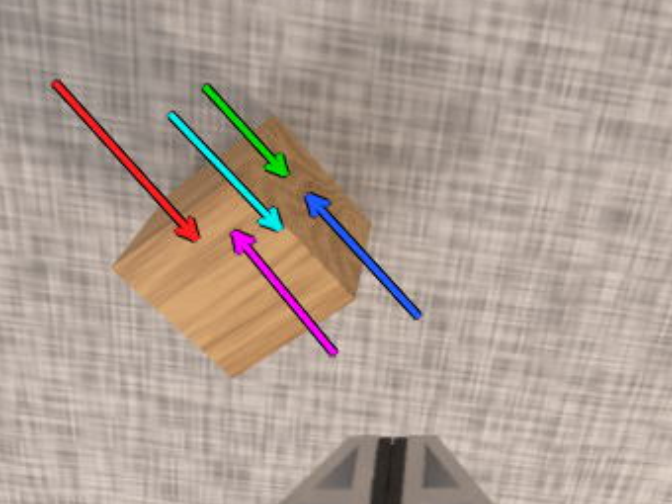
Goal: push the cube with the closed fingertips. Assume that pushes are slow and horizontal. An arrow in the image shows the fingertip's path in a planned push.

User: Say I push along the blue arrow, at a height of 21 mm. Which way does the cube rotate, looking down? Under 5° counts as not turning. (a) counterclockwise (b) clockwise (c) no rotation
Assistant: a
